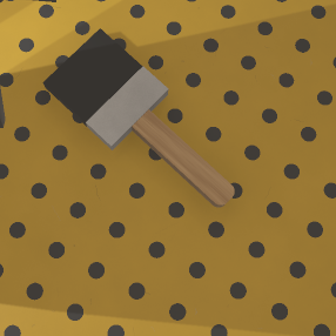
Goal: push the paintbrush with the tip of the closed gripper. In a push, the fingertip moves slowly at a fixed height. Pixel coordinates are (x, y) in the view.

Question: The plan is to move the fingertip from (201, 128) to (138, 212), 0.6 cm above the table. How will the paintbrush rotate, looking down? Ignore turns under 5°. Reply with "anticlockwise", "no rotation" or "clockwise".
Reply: clockwise
